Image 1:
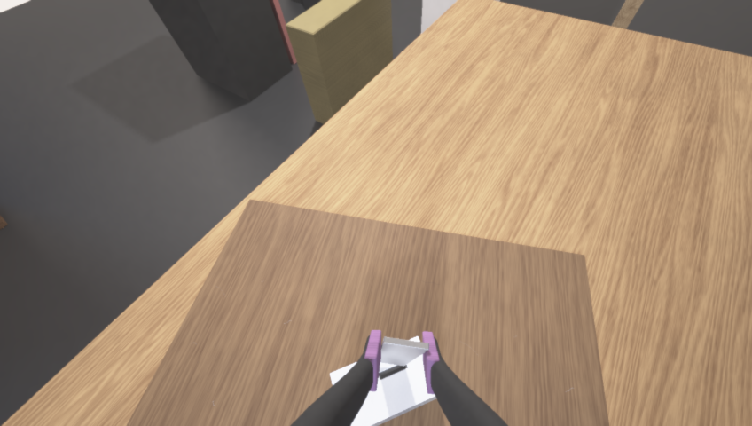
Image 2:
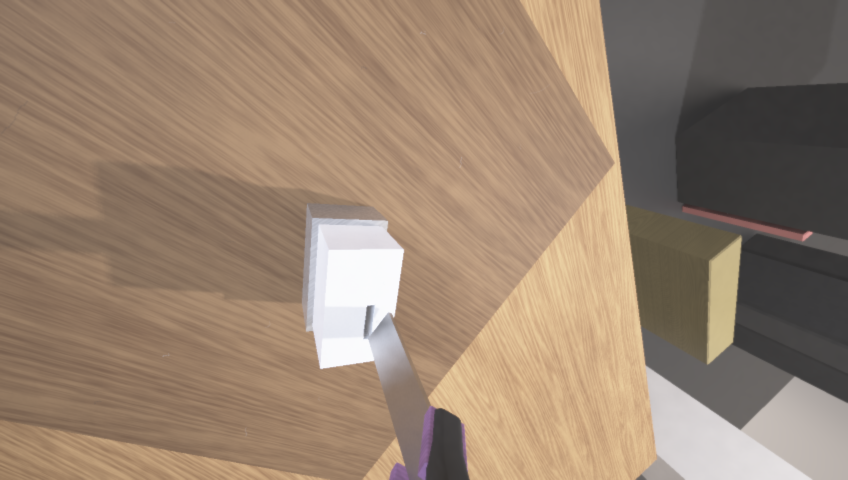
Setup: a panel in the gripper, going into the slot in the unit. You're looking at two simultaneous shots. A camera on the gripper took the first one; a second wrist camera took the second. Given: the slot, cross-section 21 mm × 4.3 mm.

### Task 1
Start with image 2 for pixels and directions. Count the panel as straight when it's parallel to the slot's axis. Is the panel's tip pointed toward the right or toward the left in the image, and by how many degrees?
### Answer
Toward the right, 4°
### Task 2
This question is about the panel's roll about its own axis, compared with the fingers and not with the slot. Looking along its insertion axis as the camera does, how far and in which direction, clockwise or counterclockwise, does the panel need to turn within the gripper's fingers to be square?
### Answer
It needs to turn 5° counterclockwise in the fingers.
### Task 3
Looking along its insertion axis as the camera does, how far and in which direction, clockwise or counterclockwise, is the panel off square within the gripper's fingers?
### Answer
It's 5° clockwise off square in the fingers.
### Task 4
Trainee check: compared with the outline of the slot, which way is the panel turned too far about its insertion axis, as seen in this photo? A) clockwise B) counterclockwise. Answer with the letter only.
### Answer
A
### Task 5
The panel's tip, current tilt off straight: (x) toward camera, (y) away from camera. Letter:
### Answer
x
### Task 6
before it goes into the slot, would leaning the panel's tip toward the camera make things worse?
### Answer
yes
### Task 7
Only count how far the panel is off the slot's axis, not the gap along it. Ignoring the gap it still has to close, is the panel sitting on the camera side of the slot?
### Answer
No
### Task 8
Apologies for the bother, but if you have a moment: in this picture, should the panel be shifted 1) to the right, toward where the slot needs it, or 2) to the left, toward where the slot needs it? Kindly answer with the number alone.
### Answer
2
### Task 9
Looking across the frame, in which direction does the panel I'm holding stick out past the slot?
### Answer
To the right.
